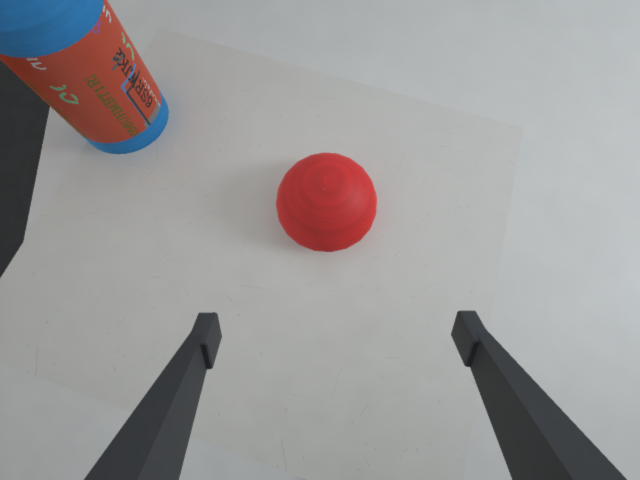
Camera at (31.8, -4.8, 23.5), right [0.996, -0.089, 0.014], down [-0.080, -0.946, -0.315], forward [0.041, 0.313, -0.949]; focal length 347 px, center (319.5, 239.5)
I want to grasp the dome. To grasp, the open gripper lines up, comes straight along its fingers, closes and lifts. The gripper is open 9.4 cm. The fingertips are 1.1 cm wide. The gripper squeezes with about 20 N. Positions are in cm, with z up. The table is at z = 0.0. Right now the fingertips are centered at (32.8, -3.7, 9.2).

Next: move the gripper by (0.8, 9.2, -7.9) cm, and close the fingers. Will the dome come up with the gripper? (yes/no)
yes

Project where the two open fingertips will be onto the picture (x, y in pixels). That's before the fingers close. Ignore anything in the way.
(260, 198) and (394, 198)

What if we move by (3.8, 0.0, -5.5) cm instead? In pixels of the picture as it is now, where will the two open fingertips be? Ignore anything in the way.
(315, 326) and (482, 325)

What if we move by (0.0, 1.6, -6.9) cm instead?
(249, 307) and (404, 306)

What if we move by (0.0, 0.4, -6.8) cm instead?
(250, 326) and (408, 325)
